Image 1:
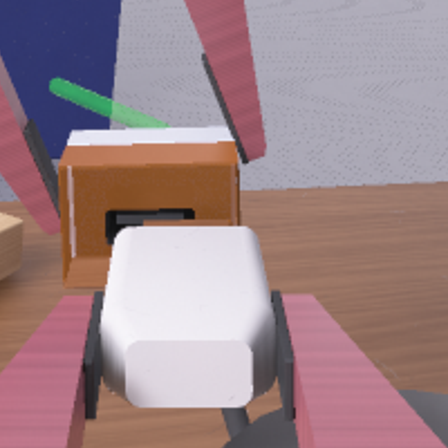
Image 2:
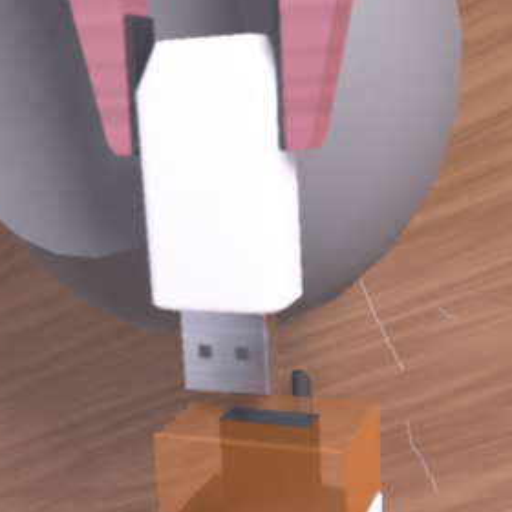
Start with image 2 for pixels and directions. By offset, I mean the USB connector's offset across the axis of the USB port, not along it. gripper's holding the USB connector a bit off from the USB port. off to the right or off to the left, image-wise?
to the left

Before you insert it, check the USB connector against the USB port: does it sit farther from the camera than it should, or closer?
Farther

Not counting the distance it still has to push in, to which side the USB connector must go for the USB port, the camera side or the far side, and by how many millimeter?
To the camera side, 2.0 mm.
